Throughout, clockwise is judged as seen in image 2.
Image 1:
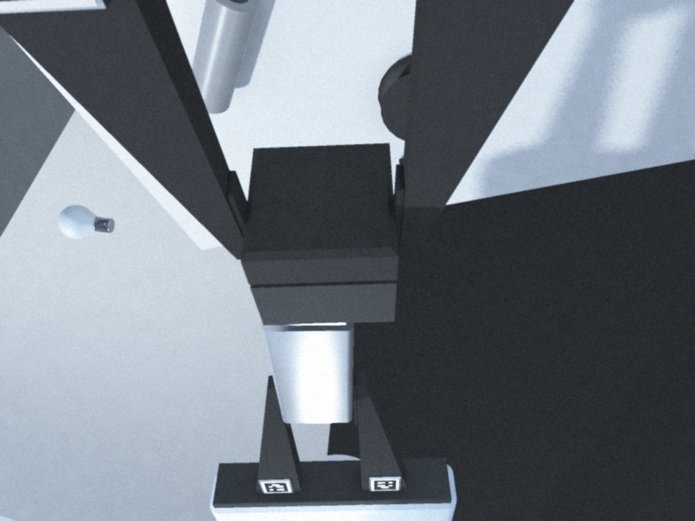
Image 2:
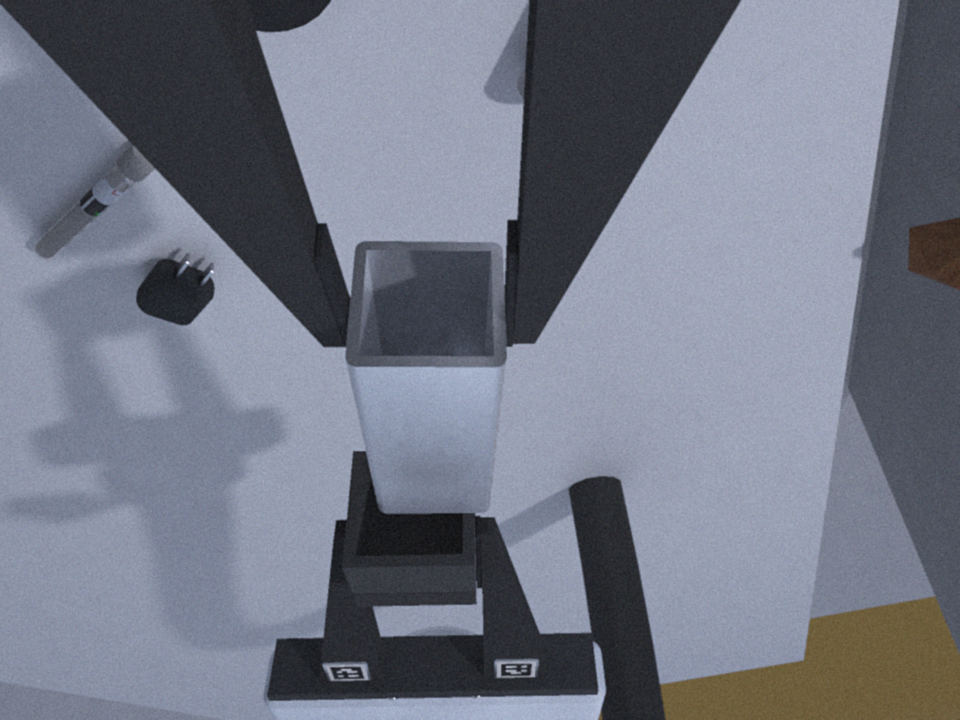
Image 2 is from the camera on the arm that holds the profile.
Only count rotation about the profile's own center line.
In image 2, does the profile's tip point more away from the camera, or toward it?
away
